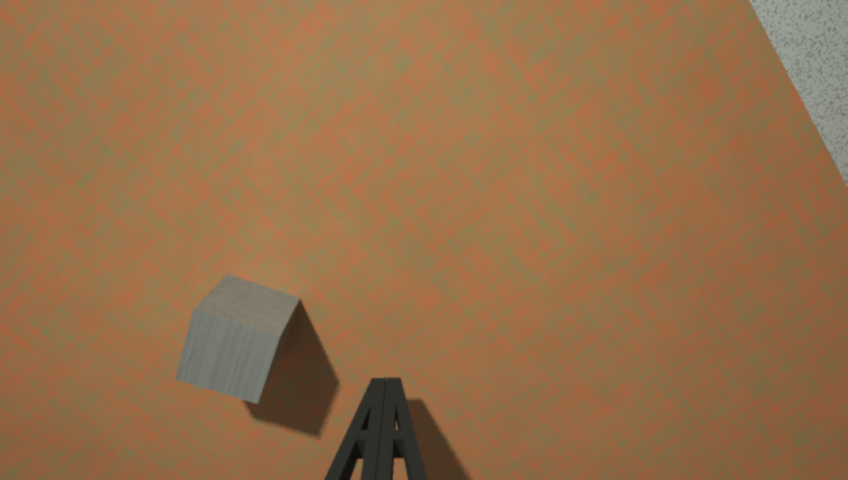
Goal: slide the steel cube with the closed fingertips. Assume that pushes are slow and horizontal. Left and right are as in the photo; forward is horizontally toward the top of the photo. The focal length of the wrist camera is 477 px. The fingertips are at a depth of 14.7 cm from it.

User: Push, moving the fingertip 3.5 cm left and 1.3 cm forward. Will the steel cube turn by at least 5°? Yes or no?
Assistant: No

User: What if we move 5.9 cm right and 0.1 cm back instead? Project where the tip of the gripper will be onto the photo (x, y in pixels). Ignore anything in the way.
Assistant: (577, 386)
